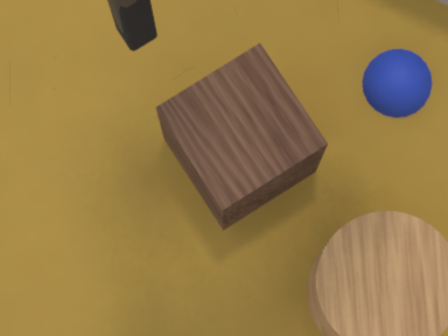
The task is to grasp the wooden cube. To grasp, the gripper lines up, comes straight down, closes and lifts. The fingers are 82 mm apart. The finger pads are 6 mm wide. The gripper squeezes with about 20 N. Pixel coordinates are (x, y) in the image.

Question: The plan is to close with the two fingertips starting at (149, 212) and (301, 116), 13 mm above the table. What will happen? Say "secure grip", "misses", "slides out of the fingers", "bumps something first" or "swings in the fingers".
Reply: secure grip
